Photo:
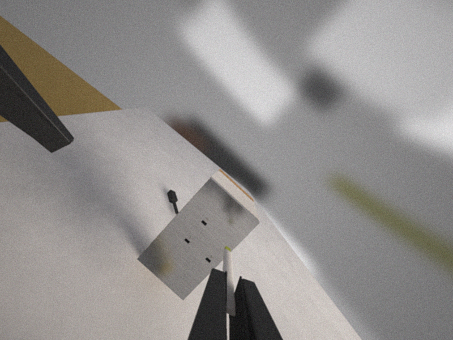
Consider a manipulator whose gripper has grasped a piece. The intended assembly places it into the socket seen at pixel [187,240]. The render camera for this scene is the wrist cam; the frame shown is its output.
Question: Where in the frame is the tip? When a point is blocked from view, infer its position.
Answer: [227, 248]
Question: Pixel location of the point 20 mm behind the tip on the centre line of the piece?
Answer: [227, 266]
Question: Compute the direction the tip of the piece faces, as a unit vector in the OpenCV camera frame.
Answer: [0.00, -0.03, 1.00]
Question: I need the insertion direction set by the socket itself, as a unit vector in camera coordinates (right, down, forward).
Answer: [0.06, -0.09, 0.99]
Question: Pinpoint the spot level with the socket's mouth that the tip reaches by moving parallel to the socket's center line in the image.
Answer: [229, 233]
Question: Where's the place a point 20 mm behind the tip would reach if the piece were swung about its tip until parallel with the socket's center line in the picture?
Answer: [225, 268]
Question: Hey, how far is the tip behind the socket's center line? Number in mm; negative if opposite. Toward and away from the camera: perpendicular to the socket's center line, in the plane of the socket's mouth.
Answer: -17
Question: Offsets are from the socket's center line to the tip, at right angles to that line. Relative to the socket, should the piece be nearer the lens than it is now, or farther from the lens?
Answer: Farther
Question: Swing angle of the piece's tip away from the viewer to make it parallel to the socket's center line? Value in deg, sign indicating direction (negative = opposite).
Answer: -5
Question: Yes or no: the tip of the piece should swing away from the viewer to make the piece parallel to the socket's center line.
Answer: No
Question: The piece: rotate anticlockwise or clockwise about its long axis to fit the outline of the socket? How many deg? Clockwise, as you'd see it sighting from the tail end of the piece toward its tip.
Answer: Unclear from this view: somewhere between 17° clockwise and 35° anticlockwise. I'd look again from closer, or from another side.
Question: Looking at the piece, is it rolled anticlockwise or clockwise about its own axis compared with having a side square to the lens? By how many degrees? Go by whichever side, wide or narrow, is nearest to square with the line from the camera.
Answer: Unclear from this view: somewhere between 73° clockwise and 22° clockwise. I'd look again from closer, or from another side.
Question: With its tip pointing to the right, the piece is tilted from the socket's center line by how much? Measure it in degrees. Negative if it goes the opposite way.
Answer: -2
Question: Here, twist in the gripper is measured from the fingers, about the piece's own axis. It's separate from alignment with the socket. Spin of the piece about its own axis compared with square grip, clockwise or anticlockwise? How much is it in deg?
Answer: Can't tell exactly from this view: probably between 33° clockwise and 18° anticlockwise. I'd look again from closer, or from another side.
